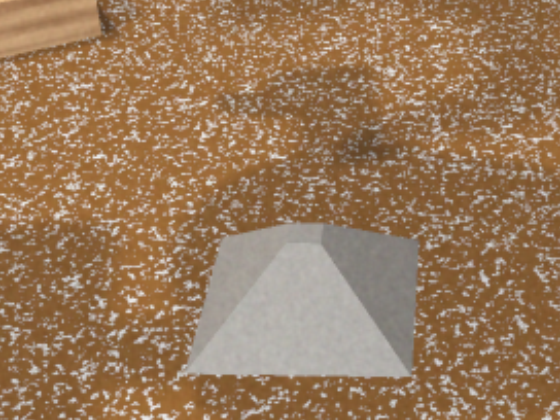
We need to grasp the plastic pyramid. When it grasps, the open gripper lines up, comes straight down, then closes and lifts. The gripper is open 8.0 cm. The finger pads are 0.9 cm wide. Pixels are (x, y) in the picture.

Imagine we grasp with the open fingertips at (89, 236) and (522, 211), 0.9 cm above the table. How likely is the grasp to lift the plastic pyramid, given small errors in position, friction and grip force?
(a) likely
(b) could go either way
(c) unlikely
c
